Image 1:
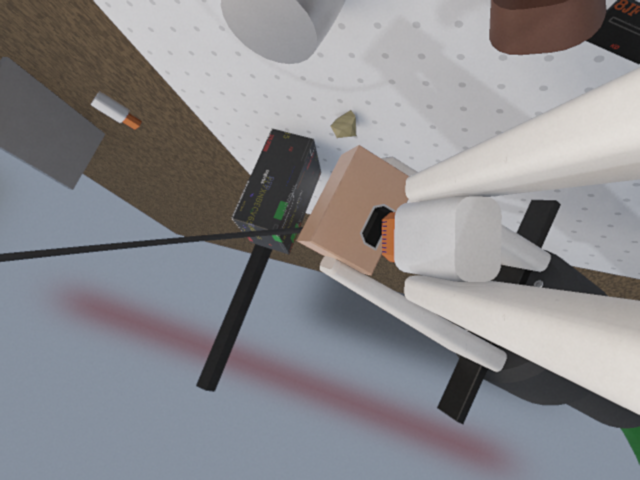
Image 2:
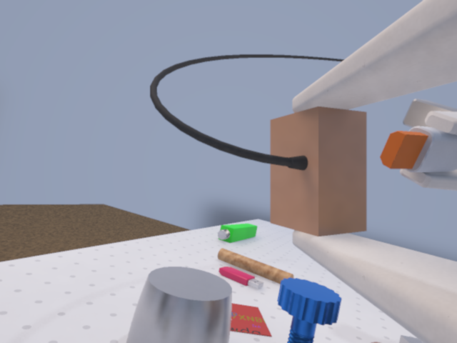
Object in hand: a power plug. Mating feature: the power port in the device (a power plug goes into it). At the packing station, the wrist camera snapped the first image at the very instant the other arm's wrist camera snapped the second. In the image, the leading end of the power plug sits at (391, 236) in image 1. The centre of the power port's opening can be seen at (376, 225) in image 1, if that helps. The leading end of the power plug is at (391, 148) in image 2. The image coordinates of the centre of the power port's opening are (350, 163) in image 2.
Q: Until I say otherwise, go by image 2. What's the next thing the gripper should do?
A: Twist the power plug 28° clockwise, as seen from its tail end. Shift the power plug 6.9 mm down in the image and 3.9 mm towards the camera. Then guide it straight in.

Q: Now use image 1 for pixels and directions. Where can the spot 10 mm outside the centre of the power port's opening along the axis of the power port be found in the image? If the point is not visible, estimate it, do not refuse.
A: (386, 224)

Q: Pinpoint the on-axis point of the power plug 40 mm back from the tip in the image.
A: (458, 238)

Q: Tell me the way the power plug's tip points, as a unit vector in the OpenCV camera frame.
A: [-0.26, -0.02, 0.96]

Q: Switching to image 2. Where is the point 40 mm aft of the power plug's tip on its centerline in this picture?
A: (444, 150)

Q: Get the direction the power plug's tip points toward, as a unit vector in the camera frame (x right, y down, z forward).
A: [-0.91, 0.01, -0.42]

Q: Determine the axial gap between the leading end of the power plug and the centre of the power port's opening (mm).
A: 28.7 mm

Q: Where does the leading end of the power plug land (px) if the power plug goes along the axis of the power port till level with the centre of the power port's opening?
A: (344, 146)

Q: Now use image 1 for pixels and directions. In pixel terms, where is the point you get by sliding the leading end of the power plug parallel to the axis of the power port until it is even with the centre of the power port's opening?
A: (361, 236)
